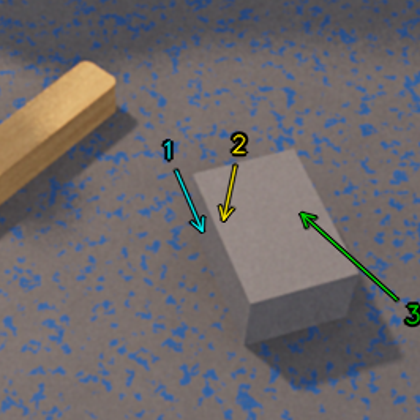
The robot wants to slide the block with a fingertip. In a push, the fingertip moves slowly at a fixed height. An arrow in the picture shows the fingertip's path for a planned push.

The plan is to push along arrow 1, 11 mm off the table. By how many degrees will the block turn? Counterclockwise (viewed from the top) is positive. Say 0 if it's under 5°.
13
